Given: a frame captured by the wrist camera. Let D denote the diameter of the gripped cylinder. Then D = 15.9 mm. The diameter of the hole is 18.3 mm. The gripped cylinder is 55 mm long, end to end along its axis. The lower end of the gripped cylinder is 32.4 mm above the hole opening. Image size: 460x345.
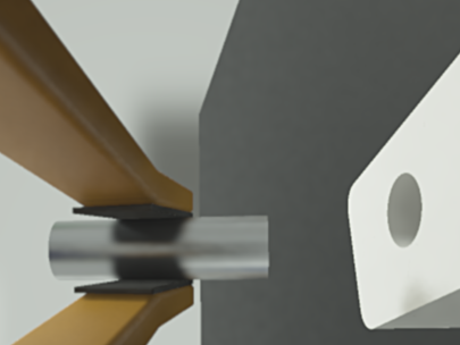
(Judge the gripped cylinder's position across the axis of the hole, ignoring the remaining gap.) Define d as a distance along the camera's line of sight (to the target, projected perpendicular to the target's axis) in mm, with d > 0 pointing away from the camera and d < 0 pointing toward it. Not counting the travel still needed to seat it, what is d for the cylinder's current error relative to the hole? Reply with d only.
2.6
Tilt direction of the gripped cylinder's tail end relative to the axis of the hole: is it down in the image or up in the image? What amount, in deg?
down, 1°
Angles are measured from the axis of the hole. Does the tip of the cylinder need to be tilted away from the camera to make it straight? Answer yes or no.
yes
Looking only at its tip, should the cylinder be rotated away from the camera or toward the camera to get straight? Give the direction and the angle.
Away from the camera, 11°
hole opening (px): (403, 210)
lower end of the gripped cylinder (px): (267, 247)
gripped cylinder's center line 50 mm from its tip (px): (75, 250)
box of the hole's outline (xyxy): [386, 172, 422, 247]
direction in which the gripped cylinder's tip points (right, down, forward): [0.98, -0.01, -0.19]
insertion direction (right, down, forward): [1.00, -0.01, 0.00]
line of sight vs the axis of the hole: 65°
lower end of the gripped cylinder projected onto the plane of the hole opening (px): (397, 246)
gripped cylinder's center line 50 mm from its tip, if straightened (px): (66, 249)
